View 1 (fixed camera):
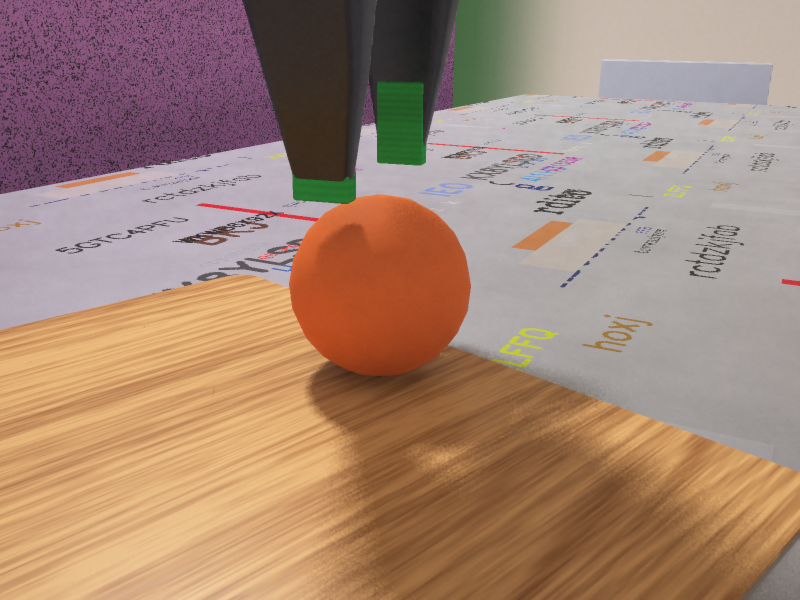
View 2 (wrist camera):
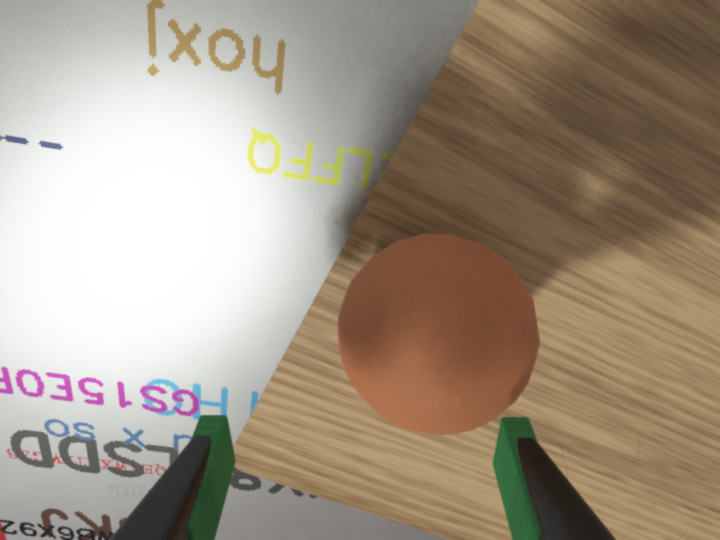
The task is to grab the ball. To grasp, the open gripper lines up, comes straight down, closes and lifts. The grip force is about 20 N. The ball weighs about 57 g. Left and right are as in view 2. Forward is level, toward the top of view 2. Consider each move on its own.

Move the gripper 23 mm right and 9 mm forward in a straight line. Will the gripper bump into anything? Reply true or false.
false

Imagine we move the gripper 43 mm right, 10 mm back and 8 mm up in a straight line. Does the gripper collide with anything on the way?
No

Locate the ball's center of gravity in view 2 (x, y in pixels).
(435, 331)

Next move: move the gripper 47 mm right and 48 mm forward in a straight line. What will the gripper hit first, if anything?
Nothing

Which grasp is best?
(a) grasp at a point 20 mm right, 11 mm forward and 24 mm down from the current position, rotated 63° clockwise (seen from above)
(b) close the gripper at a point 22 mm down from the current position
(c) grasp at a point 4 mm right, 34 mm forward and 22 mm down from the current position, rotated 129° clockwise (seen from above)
(a)

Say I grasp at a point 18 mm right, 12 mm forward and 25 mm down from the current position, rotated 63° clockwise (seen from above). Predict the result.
It's held firmly, and lifts cleanly.

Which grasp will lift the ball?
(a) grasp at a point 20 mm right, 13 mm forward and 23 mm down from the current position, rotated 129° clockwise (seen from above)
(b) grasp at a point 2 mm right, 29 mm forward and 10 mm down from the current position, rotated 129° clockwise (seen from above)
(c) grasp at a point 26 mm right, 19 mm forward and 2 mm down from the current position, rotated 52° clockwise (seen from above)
(a)

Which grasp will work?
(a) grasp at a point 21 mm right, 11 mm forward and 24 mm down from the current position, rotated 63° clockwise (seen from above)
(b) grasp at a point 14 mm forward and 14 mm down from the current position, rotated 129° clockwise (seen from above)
(a)
